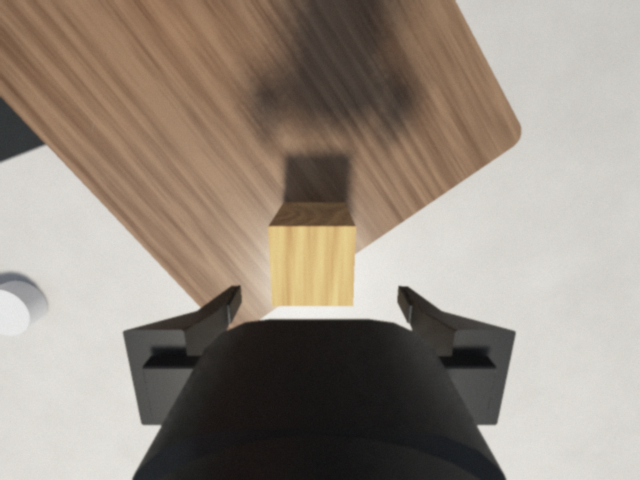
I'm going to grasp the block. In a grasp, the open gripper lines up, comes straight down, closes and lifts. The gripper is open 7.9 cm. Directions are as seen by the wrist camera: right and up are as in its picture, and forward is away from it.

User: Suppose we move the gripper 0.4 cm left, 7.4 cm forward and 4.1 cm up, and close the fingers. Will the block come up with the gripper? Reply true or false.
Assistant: true
